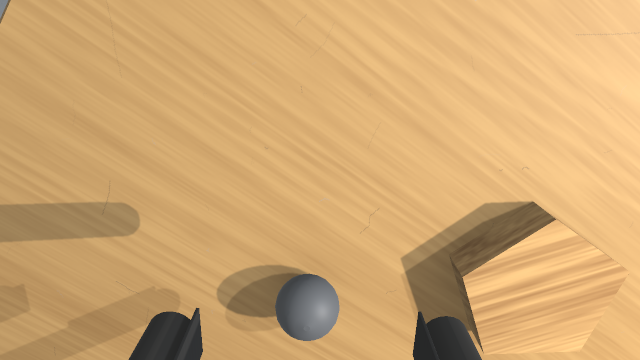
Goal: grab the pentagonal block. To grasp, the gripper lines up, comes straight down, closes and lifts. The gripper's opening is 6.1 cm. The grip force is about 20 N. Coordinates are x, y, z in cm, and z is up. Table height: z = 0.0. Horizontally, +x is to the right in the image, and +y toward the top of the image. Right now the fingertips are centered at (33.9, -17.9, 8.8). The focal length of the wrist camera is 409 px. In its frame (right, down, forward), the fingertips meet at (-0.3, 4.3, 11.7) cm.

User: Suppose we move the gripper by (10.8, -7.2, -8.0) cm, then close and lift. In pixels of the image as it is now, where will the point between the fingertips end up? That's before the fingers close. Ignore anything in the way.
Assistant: (515, 337)

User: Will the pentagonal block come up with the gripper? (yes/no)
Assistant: yes

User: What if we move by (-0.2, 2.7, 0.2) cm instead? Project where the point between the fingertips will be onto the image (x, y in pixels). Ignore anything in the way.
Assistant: (298, 251)

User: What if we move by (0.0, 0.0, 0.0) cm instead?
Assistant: (308, 331)

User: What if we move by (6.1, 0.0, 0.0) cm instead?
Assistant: (520, 330)

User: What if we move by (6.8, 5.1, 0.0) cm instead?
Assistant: (583, 159)
